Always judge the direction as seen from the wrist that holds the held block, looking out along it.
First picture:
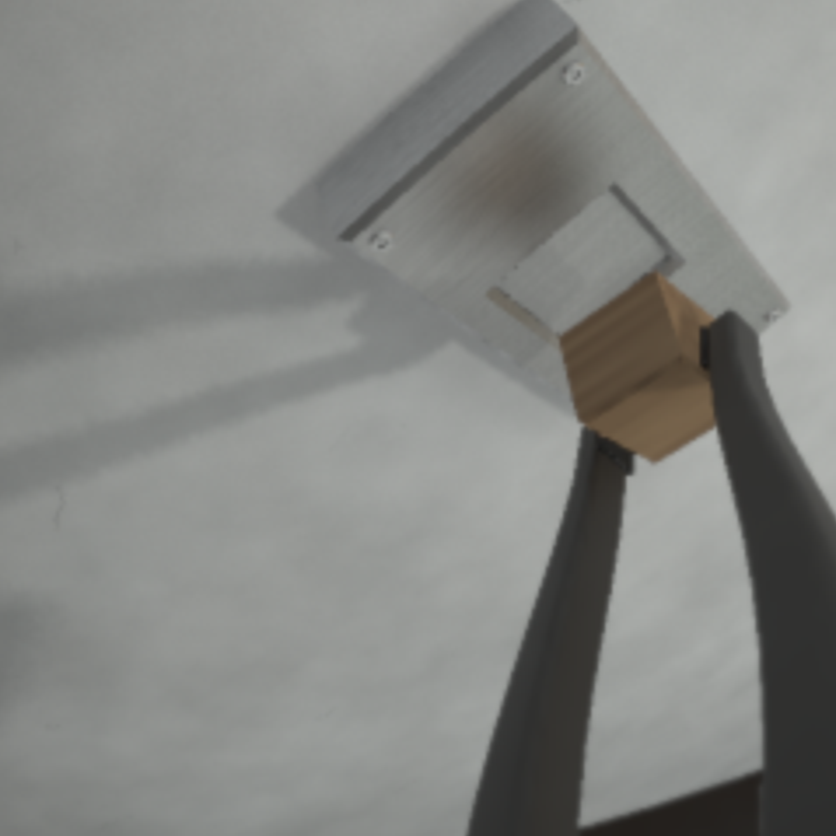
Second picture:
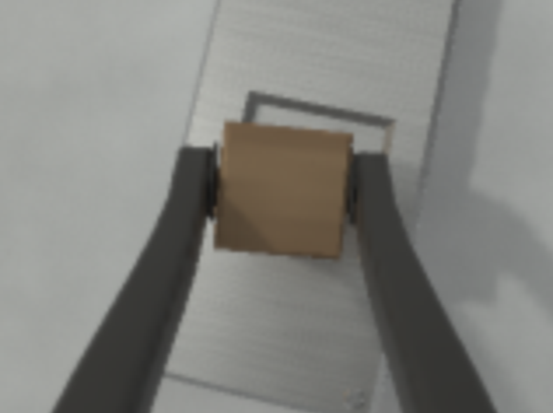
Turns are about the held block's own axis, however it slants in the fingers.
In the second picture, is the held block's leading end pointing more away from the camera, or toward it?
Away
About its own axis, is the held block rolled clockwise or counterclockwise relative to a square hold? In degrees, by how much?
4° clockwise
